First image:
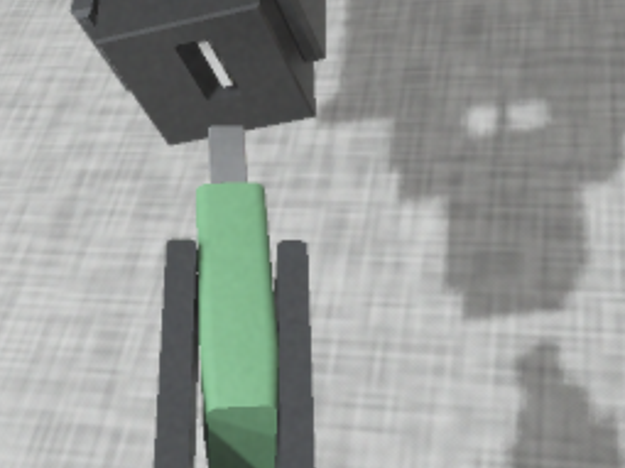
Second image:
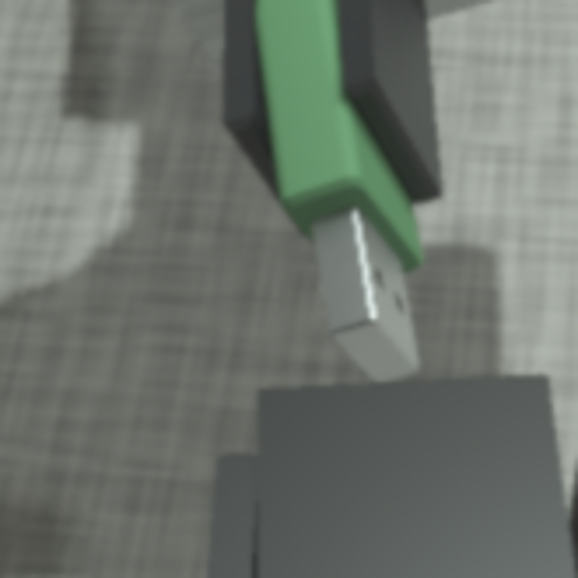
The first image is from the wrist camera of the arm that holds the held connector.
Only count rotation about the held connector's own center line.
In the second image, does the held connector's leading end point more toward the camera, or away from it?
toward
